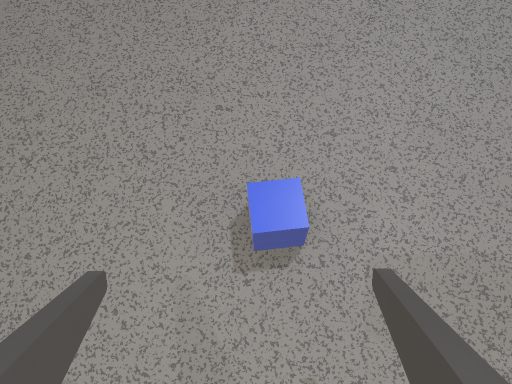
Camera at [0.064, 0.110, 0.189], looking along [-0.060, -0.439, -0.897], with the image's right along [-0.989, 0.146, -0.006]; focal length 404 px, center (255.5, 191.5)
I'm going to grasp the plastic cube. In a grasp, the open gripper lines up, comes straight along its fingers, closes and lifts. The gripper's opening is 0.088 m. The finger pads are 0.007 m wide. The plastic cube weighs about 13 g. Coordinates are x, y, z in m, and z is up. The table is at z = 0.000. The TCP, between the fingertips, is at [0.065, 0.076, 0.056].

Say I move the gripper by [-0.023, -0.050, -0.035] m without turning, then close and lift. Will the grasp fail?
No.
